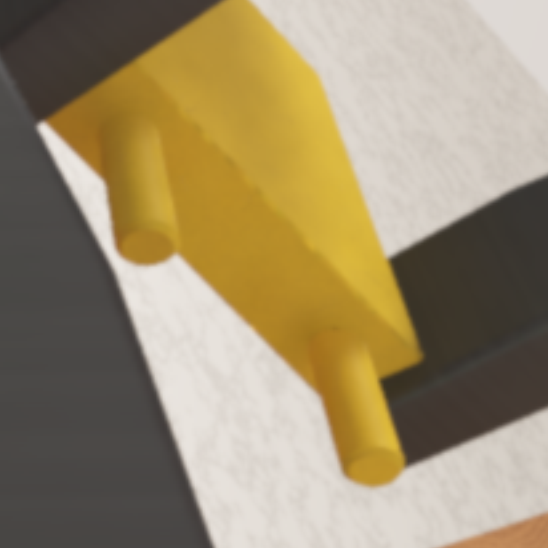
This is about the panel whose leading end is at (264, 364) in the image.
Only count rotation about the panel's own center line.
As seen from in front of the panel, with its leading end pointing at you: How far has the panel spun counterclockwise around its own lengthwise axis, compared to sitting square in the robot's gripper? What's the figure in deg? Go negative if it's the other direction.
-3
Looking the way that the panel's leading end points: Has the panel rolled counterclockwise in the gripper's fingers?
yes
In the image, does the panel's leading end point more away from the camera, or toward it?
toward
